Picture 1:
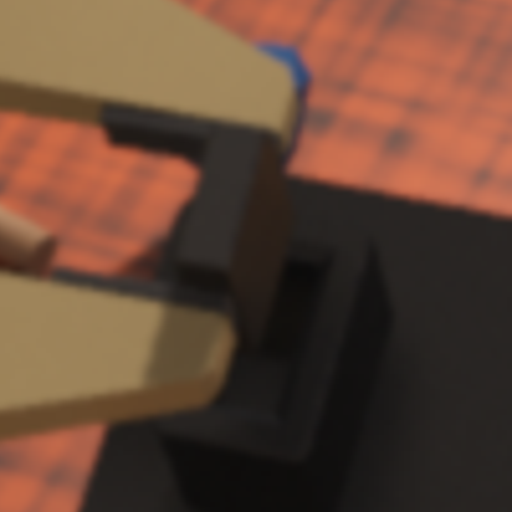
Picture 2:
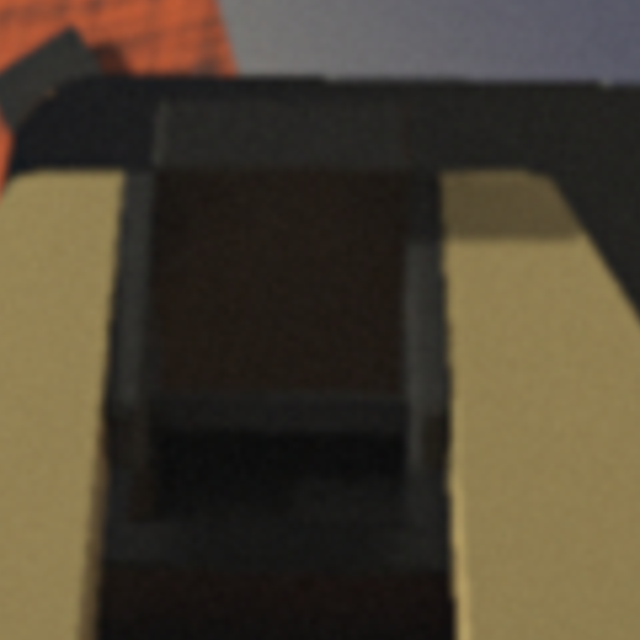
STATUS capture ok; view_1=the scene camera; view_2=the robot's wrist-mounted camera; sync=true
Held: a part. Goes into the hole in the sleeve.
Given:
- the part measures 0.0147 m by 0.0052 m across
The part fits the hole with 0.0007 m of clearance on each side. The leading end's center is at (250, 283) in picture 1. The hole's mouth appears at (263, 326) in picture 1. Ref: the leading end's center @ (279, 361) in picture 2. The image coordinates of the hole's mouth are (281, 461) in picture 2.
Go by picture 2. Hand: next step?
It's lined up and straight, so guide it straight in.
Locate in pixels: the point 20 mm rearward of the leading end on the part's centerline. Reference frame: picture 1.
(220, 192)
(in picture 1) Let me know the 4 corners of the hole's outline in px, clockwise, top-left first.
(254, 245), (319, 257), (272, 409), (206, 396)
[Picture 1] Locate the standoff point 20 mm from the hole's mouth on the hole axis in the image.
(233, 235)
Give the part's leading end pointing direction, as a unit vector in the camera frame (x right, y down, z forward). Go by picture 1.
[0.07, 0.54, 0.84]
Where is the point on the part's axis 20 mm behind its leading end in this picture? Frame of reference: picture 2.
(283, 132)
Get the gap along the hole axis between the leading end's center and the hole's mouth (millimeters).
9.6 mm
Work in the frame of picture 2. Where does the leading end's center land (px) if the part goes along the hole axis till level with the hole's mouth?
(281, 459)
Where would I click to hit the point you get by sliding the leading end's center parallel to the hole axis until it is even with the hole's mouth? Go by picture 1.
(264, 326)
